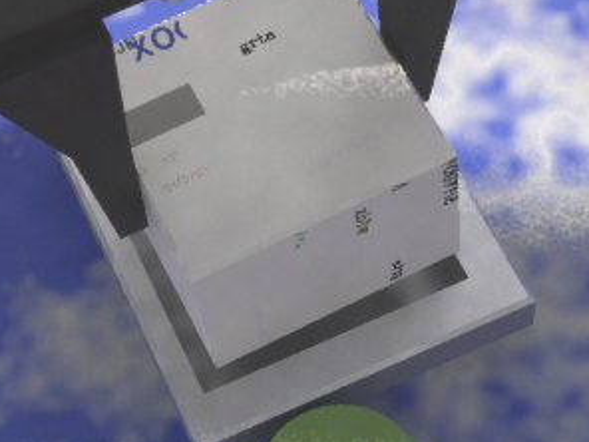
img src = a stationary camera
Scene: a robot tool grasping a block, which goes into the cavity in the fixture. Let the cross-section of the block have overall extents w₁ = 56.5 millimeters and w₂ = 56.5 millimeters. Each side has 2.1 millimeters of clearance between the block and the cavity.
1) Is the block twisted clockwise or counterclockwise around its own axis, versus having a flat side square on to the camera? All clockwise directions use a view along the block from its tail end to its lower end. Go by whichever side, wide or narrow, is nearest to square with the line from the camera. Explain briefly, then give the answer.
Across its lower end, its midline runs from (165,261) to (393,152)
Square to the camera, that would run from (155,231) to (405,181)
So it's rolled about 16° counterclockwise
So: counterclockwise
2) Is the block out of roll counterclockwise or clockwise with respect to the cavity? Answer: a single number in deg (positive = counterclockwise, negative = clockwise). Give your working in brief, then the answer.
Across its lower end, its midline runs from (165,261) to (393,152)
Matched to the cavity, that would run from (163,258) to (395,155)
So it's rolled about 2° counterclockwise
So: +2
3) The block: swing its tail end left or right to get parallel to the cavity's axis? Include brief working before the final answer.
Lower end at (280,206)
30 mm back along its center line: (266,134)
If it were straight, that would be at (271,131)
The difference has a component of 5.1 px left
At about 4.99 px/mm, that's 5.1 / 4.99 = 1.0 mm
Its tail end leans asin(1.0 / 30) = 2° that way, so its lower end points right
So: right
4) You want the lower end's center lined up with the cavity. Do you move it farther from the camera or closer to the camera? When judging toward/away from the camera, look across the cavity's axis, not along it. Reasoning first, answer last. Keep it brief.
Lower end at (280,206), cavity at (278,221)
Gap along the axis ≈ 2.1 mm
Pushed straight in, it lands at (281,211)
Its miss has a component of 9.2 px farther from the camera
Scale that way ≈ 4.04 px/mm
Offset = 9.2 / 4.04 = 2.3 mm
So: closer
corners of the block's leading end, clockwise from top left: (114,163), (336,60), (454,251), (219,364)
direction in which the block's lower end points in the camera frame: [0.09, 0.46, 0.88]
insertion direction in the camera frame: [0.06, 0.48, 0.88]
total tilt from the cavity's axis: 2 deg
